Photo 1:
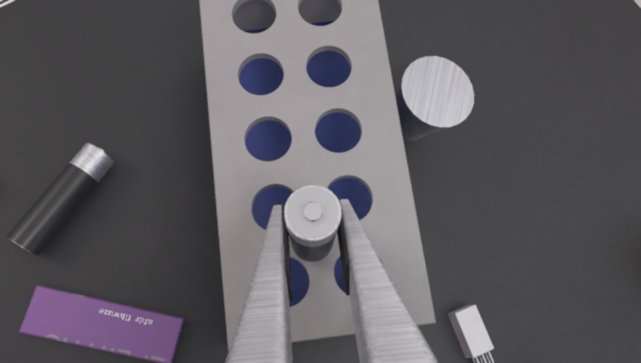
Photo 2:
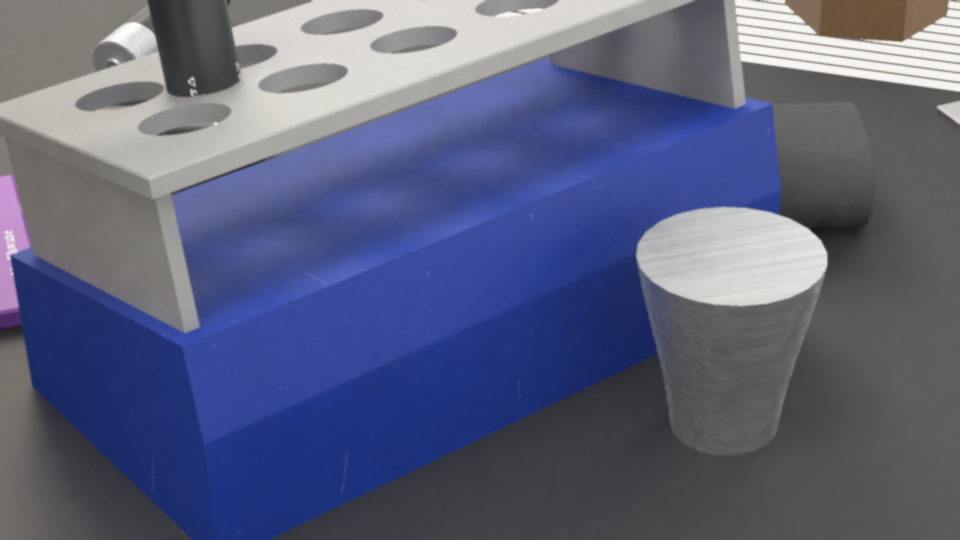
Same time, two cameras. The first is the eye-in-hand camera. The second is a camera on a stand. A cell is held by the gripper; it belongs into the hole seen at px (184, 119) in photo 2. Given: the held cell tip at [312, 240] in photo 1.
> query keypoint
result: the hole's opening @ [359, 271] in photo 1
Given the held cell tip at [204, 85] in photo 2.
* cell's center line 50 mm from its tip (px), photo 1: [312, 212]
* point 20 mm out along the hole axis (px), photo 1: [365, 266]
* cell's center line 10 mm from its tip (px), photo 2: [194, 34]
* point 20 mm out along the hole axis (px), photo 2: [161, 11]
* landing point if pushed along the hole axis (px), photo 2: [204, 86]
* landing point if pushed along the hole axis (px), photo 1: [312, 240]
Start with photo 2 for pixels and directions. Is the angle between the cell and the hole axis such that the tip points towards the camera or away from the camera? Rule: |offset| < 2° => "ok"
ok
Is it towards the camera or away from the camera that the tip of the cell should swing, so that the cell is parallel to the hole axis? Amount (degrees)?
0.0°
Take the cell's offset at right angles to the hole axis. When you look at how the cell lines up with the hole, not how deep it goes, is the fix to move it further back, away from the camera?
No
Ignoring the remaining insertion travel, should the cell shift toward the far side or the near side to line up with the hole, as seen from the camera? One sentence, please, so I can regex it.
It should shift toward the near side.
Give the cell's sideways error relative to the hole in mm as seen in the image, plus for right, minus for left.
+4.8 mm
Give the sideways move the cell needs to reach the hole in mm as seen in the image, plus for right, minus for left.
-4.8 mm
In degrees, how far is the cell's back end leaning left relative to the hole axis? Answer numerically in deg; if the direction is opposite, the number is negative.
0.0
